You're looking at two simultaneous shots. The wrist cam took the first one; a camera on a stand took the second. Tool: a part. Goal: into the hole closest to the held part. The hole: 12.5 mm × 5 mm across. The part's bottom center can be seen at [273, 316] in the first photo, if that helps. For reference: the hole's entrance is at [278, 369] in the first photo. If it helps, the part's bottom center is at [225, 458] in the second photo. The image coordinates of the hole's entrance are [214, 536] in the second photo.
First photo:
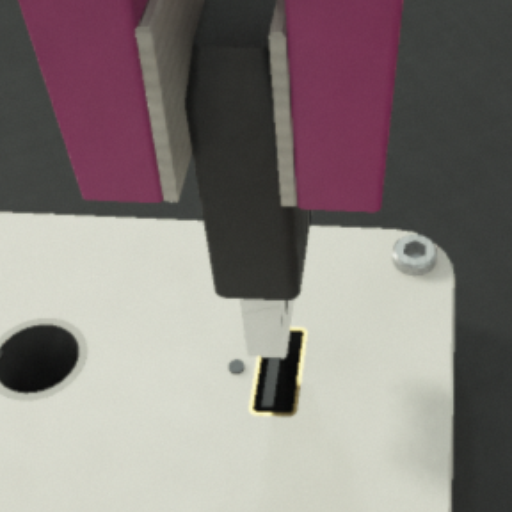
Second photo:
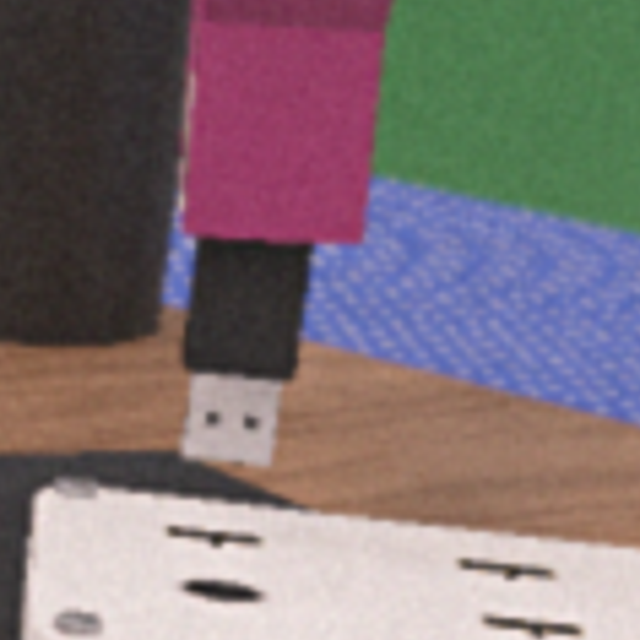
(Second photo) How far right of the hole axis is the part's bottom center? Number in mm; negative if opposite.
0

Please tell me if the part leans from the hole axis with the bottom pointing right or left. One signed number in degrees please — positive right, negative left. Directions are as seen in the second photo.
0
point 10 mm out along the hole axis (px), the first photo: [273, 320]
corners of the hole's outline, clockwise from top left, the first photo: [265, 328], [304, 330], [293, 414], [251, 412]
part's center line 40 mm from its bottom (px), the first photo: [244, 49]
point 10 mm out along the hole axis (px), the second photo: [224, 464]
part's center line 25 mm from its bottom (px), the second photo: [250, 275]
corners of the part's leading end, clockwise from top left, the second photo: [181, 450], [268, 459], [270, 467], [182, 457]
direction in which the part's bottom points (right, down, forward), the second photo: [-0.10, 0.93, 0.35]
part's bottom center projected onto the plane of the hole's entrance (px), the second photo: [214, 536]
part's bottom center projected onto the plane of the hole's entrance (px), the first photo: [278, 370]

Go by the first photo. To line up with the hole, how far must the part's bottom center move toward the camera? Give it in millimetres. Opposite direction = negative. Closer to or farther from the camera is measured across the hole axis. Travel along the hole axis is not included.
0
